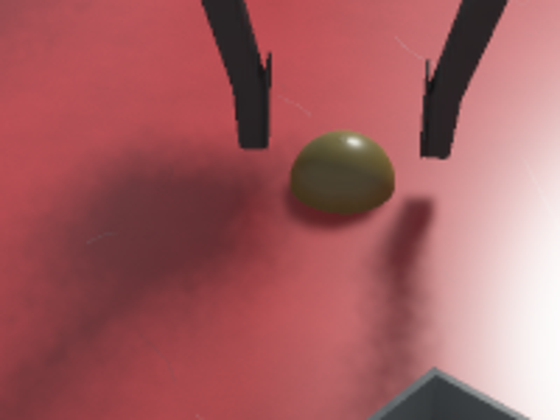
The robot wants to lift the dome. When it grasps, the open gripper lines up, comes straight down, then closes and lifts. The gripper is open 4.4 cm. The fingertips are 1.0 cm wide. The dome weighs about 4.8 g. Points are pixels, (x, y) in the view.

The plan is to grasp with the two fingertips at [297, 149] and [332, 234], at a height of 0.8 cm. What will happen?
A finger hits the dome on the way in.
